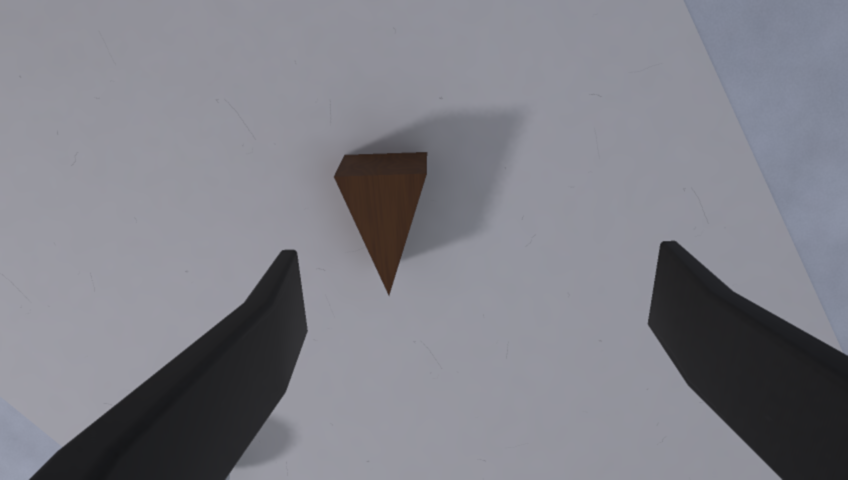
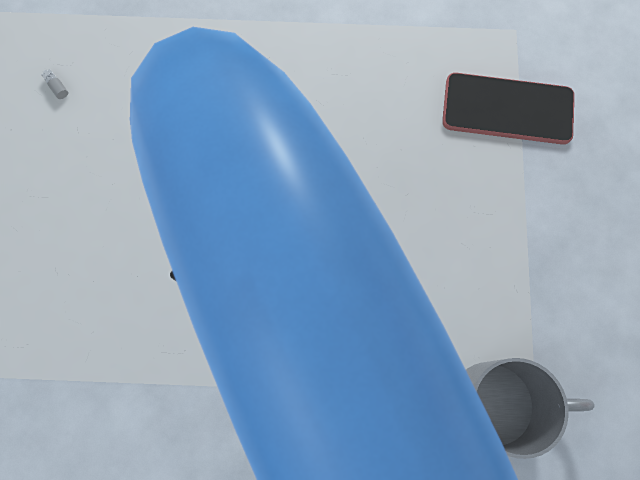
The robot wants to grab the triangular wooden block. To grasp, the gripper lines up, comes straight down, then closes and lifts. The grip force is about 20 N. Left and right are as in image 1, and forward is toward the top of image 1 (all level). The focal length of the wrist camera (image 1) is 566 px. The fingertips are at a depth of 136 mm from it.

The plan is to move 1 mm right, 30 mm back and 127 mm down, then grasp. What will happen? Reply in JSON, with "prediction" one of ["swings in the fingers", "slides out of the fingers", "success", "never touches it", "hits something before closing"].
{"prediction": "hits something before closing"}

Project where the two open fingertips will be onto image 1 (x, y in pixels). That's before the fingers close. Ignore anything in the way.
(365, 213) and (545, 209)

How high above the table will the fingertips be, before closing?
20 mm
